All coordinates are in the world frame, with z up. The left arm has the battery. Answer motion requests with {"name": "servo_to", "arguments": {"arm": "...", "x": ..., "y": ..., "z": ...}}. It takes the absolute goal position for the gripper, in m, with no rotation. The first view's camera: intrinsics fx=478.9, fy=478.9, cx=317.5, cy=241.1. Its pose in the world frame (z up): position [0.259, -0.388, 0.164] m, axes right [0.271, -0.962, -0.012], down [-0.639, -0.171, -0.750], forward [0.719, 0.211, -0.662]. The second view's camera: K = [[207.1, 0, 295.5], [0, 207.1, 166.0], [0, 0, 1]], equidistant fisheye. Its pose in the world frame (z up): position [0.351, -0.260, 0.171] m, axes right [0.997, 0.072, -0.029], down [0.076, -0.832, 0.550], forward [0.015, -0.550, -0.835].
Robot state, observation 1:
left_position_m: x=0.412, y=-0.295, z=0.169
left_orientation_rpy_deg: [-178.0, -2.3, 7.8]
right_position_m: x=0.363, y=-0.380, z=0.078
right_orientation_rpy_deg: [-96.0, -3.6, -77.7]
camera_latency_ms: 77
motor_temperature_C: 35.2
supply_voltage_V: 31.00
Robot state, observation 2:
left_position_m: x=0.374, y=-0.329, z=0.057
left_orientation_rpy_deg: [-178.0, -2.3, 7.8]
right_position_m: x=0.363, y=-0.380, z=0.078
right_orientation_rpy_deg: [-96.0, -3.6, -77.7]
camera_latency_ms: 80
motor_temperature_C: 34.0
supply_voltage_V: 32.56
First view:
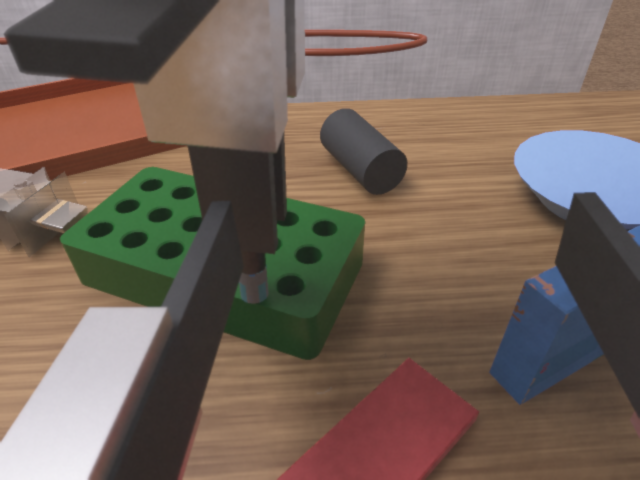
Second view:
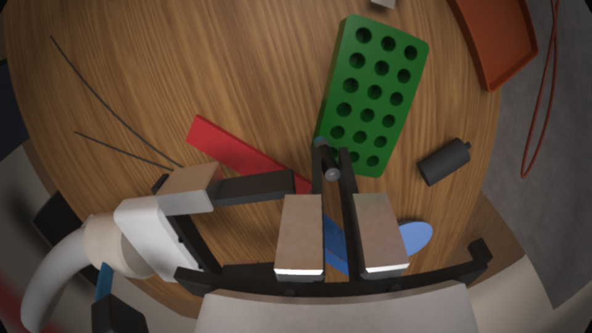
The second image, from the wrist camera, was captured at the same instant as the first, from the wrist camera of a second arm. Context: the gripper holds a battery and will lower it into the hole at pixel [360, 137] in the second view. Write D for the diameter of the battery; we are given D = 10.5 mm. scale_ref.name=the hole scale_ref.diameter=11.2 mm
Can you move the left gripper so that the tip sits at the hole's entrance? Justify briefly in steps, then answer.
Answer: Now at x=0.374, y=-0.329, z=0.057
Move by x=0.031, y=0.006, z=-0.002
x: 0.374 + 0.031 = 0.405
y: -0.329 + 0.006 = -0.323
z: 0.057 - 0.002 = 0.055
=> {"name": "servo_to", "arguments": {"arm": "left", "x": 0.405, "y": -0.323, "z": 0.055}}
